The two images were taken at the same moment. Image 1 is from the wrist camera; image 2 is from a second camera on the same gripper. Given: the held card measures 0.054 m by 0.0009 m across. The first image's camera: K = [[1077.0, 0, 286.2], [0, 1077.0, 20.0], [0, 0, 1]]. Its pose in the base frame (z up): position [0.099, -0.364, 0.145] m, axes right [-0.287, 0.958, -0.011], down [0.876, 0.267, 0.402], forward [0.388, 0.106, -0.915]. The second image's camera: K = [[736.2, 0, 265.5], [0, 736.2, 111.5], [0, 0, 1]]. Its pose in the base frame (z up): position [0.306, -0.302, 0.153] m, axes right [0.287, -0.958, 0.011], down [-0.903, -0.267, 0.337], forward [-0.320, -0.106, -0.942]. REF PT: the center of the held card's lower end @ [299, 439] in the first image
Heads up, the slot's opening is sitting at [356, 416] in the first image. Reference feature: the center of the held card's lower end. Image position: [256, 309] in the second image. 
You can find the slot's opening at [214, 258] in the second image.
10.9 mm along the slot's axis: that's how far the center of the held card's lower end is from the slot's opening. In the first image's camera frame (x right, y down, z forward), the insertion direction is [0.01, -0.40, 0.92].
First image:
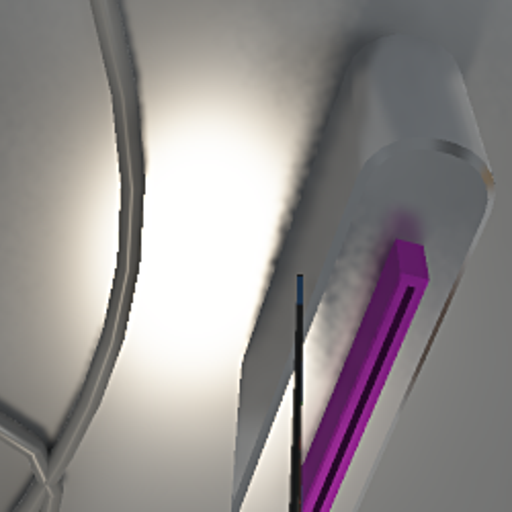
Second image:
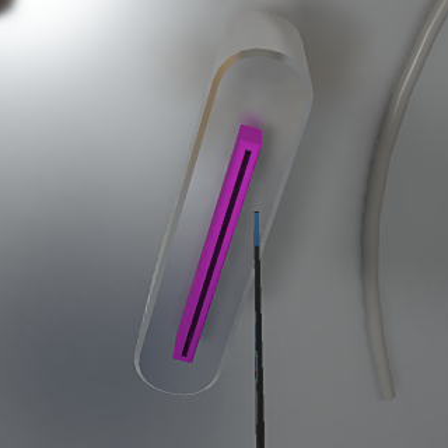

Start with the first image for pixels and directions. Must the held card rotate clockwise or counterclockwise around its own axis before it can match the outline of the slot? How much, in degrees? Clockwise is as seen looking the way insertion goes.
Clockwise, 17°
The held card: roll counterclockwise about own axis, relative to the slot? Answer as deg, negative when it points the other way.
+17
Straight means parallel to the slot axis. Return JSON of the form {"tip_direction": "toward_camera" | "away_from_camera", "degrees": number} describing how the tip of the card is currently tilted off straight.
{"tip_direction": "away_from_camera", "degrees": 12}
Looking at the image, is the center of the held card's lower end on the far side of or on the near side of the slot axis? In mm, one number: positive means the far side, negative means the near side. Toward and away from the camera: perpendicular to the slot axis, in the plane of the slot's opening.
-6.2
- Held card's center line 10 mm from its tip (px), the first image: [298, 479]
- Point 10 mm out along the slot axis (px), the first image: [359, 463]
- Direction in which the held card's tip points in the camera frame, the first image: [0.03, -0.20, 0.98]
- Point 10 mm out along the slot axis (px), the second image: [211, 283]
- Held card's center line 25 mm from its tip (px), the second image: [258, 413]
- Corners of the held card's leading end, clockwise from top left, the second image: [254, 216], [258, 216], [259, 388], [255, 388]
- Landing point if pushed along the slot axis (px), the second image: [256, 281]
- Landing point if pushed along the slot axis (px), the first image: [299, 388]
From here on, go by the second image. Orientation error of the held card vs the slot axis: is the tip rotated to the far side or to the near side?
Near side
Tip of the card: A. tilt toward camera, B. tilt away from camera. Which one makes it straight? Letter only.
B
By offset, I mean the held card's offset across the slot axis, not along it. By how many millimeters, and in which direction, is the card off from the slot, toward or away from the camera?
5.2 mm away from the camera
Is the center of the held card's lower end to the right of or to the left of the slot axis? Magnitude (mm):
Right, 9.7 mm
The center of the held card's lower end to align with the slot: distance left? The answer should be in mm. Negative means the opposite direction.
+9.7
